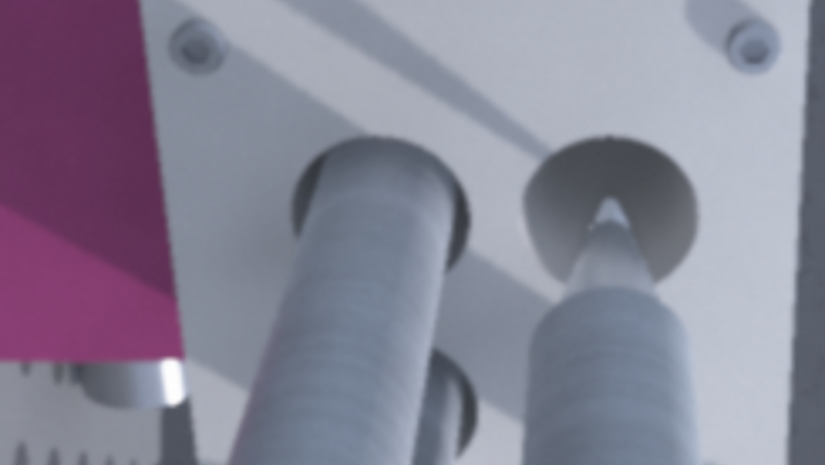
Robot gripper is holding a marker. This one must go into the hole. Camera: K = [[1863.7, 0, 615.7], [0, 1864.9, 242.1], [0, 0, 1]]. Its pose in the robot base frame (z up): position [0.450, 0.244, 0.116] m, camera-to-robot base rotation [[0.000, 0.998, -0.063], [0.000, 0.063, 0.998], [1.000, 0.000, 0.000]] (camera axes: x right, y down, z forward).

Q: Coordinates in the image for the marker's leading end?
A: (609, 205)
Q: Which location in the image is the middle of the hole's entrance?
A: (609, 217)
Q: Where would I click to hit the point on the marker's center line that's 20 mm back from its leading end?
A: (610, 297)
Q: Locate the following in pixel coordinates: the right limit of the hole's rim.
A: (699, 218)
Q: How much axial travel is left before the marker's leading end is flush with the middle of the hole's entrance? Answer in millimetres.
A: 1 mm
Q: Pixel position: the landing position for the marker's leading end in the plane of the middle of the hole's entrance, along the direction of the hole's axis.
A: (609, 199)
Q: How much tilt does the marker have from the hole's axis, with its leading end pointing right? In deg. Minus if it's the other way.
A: 0
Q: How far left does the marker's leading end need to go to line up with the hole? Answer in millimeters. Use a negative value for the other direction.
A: 0
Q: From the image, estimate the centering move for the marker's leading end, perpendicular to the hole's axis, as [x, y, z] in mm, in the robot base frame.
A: [1.8, 1.1, 0.0]
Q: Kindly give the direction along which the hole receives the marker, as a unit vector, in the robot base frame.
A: [-0.52, 0.85, 0.00]
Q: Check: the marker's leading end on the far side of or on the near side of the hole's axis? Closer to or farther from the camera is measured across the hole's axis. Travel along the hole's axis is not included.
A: near side
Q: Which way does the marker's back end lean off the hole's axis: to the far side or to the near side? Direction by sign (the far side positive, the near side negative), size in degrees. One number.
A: 0
